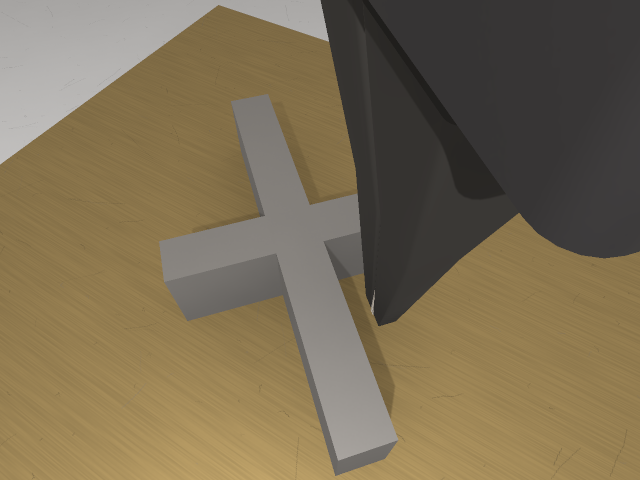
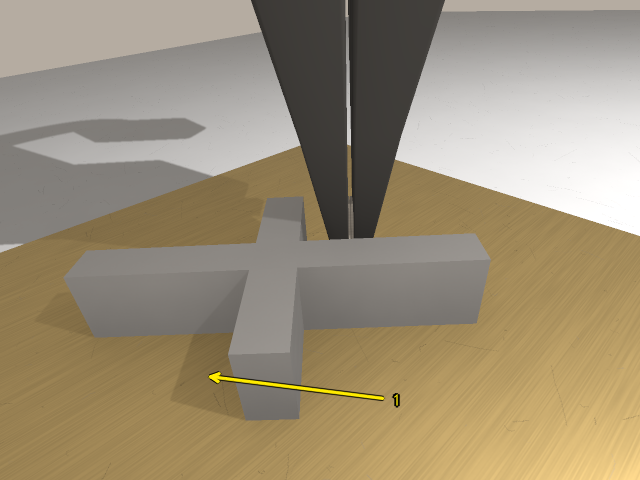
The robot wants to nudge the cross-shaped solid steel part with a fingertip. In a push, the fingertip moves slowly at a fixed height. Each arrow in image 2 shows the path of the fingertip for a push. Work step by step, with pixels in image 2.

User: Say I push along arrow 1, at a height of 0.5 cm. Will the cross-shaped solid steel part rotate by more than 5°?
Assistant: Center of mass: (280, 286)
Path: (382, 398) to (210, 376)
Looking along the push, its line passes 3.8 cm left of the center of mass.
Pushing on the left turns it clockwise.
Answer: Yes.
